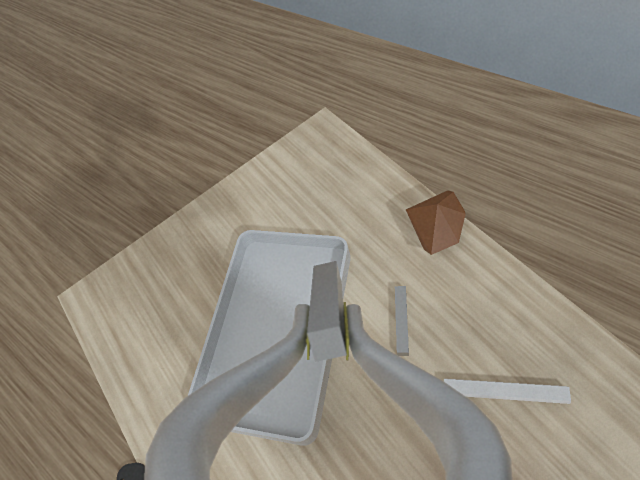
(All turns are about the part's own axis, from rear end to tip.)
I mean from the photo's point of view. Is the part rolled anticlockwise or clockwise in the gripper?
Anticlockwise
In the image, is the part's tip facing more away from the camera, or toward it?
Away
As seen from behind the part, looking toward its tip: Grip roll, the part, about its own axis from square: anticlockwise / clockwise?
Anticlockwise
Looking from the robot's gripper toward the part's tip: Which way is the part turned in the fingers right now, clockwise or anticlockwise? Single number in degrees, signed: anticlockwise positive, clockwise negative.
13
